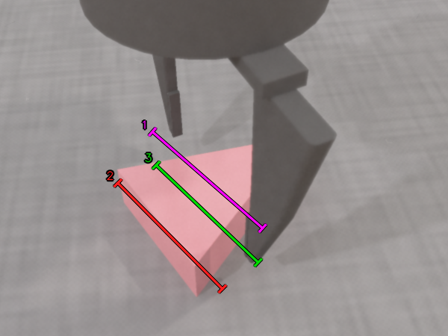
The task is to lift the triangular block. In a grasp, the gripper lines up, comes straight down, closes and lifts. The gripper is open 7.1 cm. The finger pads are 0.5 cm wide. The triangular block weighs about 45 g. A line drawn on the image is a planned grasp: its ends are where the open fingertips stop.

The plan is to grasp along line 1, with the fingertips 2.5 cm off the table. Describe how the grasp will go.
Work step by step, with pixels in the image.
Open fingertips: [152, 131] and [262, 228]
Way in: clear.
Between the pads: nothing. They close 0.3 cm short of it.
Answer: The fingers miss it, and close on air.
